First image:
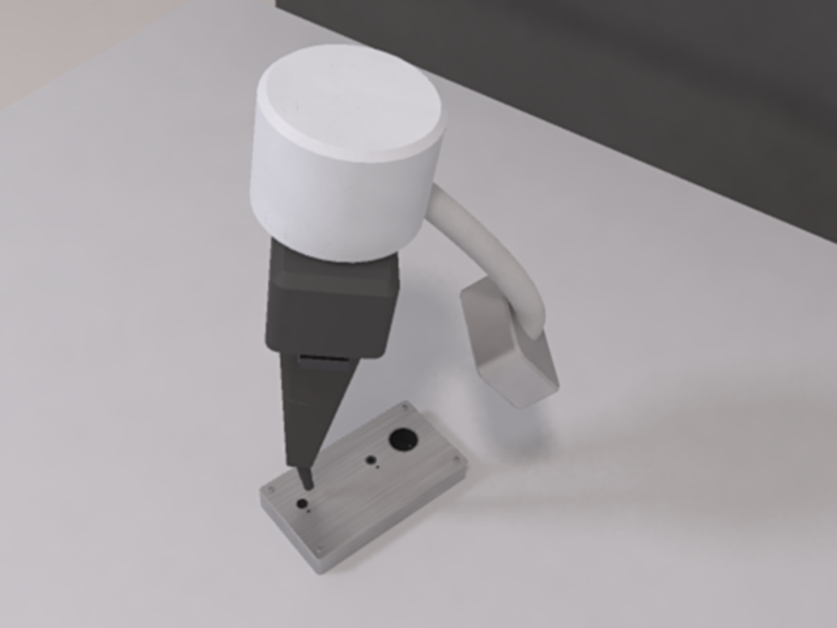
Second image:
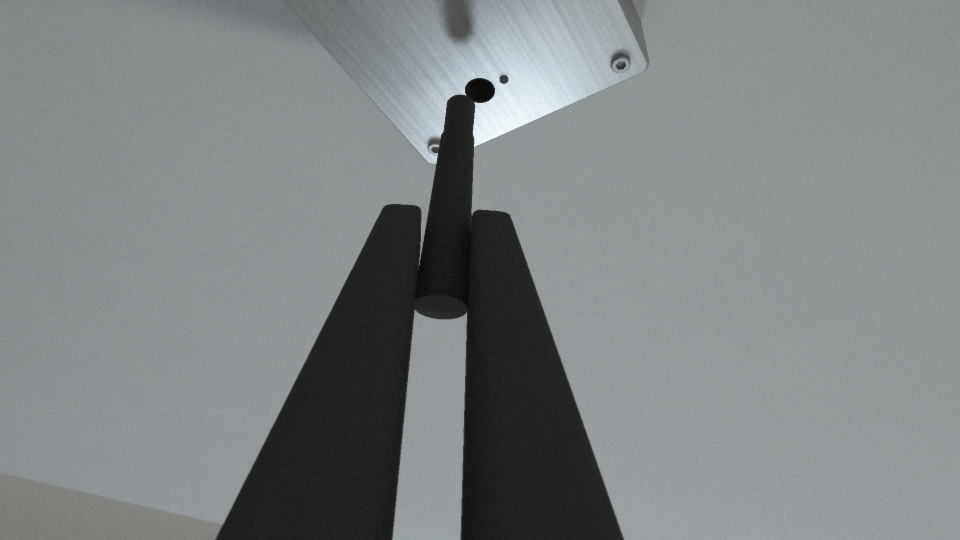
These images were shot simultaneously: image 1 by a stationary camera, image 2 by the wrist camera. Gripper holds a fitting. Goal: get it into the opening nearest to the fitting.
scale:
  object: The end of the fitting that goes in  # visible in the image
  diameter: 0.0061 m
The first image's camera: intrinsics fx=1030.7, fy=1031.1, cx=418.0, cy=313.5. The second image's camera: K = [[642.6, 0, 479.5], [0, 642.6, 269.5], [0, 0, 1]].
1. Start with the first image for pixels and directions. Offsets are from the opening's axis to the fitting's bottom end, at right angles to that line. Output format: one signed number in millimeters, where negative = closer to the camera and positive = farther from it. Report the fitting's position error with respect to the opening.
3.7
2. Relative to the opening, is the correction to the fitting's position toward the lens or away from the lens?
Toward the lens
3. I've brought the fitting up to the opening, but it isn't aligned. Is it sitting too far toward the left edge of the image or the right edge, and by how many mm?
The right edge, 4.4 mm
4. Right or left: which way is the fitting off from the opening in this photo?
It's off to the right.
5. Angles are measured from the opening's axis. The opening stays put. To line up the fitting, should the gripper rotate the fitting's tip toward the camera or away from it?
Rotate the tip 1.6° away from the camera.
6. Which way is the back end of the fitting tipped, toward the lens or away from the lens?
Away from the lens
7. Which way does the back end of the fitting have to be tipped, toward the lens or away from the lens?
Toward the lens
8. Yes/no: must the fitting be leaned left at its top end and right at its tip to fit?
no
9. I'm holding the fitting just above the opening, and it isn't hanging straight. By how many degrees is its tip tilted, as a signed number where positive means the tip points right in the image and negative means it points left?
7.5°
